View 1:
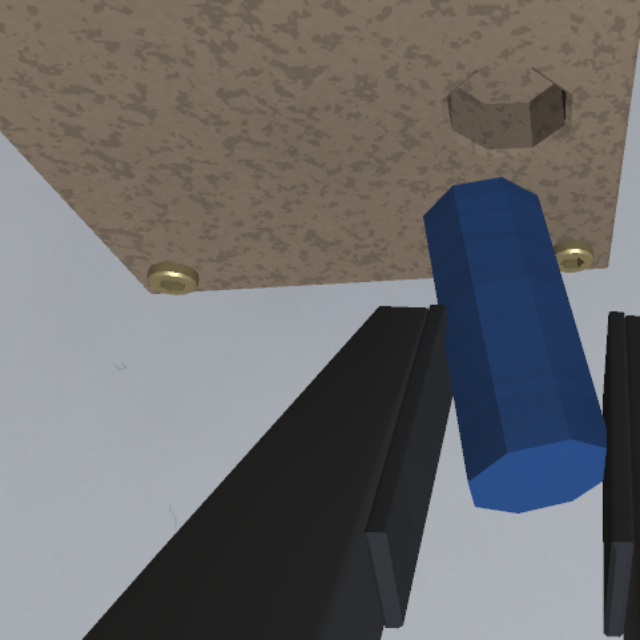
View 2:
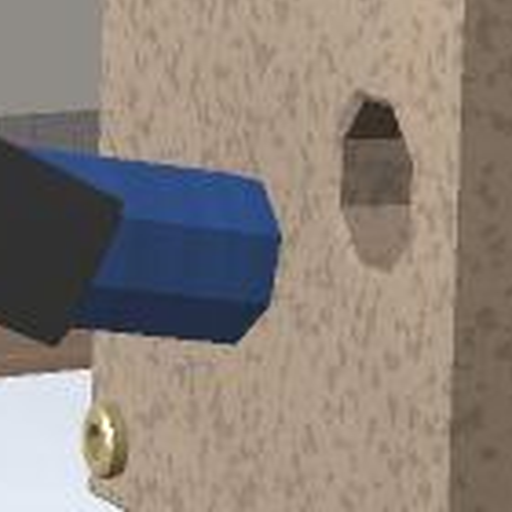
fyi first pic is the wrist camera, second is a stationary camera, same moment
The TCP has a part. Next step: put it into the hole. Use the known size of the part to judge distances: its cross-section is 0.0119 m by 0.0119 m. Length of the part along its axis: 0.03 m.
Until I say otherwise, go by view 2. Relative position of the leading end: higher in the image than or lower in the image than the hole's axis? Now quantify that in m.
0.0047 m lower
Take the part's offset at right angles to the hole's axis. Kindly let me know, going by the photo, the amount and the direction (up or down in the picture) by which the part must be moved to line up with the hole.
Up, 4.7 mm
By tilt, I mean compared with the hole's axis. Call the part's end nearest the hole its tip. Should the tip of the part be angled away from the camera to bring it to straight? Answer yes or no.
no
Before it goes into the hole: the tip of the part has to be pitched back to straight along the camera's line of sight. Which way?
Toward the lens
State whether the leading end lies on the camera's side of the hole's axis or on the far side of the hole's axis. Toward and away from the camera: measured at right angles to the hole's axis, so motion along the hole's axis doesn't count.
far side
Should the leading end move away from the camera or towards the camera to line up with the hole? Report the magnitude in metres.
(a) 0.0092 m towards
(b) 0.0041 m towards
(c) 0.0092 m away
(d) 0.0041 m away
b
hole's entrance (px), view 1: [507, 116]
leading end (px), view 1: [483, 222]
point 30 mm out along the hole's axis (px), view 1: [523, 382]
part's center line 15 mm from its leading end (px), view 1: [510, 337]
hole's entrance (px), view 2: [370, 186]
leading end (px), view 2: [231, 258]
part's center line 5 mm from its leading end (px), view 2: [174, 251]
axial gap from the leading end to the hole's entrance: 0.0095 m
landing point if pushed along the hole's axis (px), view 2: [348, 252]
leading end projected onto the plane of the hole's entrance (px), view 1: [480, 150]
